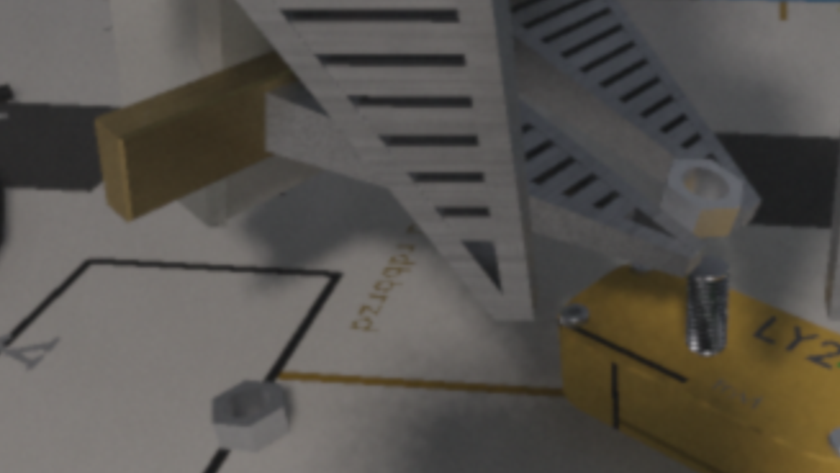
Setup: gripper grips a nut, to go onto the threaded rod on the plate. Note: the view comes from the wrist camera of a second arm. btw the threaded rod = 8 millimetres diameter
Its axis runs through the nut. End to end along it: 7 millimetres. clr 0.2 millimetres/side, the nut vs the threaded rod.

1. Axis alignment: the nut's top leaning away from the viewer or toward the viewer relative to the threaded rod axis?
Toward
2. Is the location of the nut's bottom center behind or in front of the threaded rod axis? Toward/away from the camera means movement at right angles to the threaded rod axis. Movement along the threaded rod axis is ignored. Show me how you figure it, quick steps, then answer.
Bottom at (694, 213), threaded rod at (708, 266)
Gap along the axis ≈ 12.1 mm
Pushed straight on, it lands at (693, 270)
Its miss has a component of 4.6 px toward the viewer
Scale that way ≈ 3.07 px/mm
Offset = 4.6 / 3.07 = 1.5 mm
So: In front
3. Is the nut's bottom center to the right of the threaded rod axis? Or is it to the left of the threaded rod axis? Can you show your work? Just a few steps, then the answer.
Bottom at (694, 213), threaded rod at (708, 266)
Gap along the axis ≈ 12.1 mm
Pushed straight on, it lands at (693, 270)
Its miss has a component of 15.4 px to the left
Scale that way ≈ 5.51 px/mm
Offset = 15.4 / 5.51 = 2.8 mm
So: Left
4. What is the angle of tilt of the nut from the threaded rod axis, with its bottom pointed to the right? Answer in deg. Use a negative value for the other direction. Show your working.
Bottom at (694, 213)
10 mm back along its center line: (711, 168)
If it were straight, that would be at (695, 162)
The difference has a component of 16.2 px to the right
At about 5.94 px/mm, that's 16.2 / 5.94 = 2.7 mm
Its top leans asin(2.7 / 10) = 16° that way, so its bottom points to the left
So: -16
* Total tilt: 18°
